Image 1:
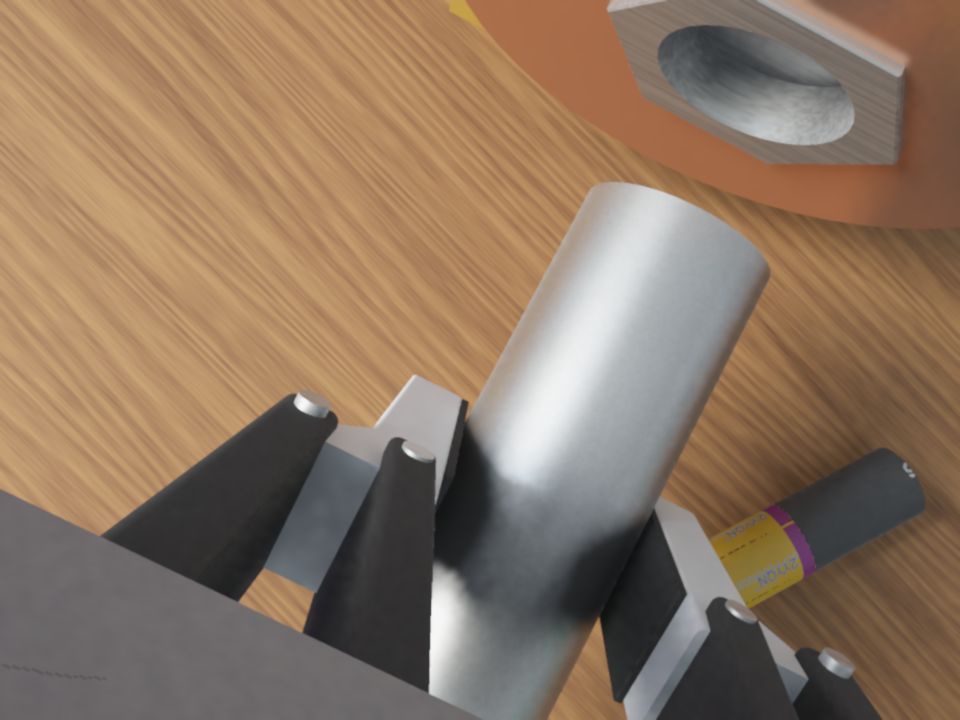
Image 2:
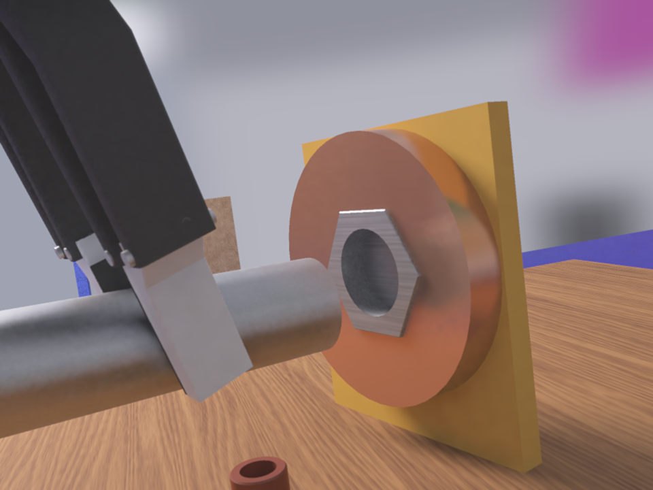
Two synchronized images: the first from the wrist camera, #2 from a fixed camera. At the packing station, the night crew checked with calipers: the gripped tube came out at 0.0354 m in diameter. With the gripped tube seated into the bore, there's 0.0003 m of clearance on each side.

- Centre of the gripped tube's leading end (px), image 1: (676, 237)
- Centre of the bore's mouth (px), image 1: (752, 89)
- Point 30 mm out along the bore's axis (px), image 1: (679, 240)
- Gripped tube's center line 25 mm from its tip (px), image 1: (613, 359)
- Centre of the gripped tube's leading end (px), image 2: (314, 304)
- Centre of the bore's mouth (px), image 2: (368, 272)
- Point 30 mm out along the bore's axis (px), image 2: (306, 287)
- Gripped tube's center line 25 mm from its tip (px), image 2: (255, 317)
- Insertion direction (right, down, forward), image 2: [0.81, -0.16, 0.56]
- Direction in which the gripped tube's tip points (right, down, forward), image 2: [0.83, -0.14, 0.53]
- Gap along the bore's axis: 27.7 mm
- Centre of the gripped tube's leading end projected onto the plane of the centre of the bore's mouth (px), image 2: (371, 289)
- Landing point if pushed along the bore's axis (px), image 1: (741, 103)
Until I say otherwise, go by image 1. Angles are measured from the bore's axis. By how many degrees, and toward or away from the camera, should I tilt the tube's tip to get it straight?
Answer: 2 degrees, toward the camera.
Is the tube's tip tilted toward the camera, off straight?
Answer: No.
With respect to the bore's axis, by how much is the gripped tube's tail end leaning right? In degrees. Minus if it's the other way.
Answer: -2
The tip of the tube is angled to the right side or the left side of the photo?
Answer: It is angled to the right side.
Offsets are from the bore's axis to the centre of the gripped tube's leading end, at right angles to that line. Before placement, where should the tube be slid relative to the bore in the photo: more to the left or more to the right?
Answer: It should be slid more to the right.
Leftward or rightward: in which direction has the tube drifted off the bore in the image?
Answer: Leftward
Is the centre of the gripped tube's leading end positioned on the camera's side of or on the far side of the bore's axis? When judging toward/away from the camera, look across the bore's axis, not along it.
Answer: Far side
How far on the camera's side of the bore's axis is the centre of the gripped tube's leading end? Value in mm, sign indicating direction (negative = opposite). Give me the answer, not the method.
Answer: -6.8
